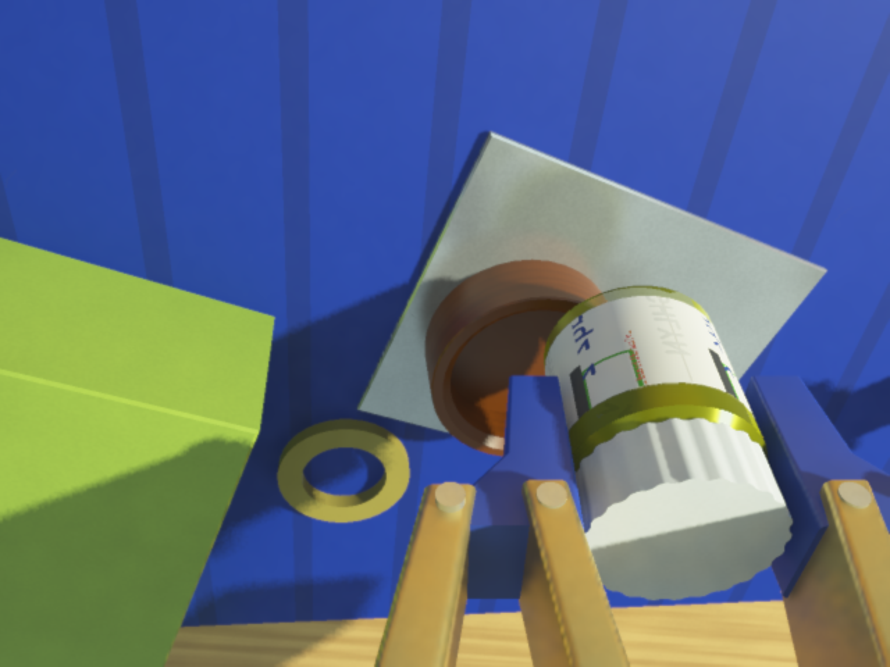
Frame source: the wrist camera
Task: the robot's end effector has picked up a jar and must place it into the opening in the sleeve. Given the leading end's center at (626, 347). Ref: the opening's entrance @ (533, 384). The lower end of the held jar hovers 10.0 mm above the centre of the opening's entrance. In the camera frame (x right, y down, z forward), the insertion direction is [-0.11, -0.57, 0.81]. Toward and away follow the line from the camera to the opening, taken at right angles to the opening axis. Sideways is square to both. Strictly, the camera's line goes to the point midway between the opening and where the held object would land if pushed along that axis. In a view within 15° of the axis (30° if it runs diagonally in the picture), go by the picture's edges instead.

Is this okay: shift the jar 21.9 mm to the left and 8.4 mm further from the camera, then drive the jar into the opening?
Not yet. Swing the jar's tail end 8° to the right, pivoting on its leading end. Then make that move, and slide it straight in.

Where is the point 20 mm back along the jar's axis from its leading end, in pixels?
(646, 416)

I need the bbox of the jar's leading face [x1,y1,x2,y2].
[552, 287, 701, 399]

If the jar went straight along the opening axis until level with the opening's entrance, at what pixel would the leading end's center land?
(611, 320)

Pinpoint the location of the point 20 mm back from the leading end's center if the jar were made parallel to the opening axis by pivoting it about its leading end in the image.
(659, 409)
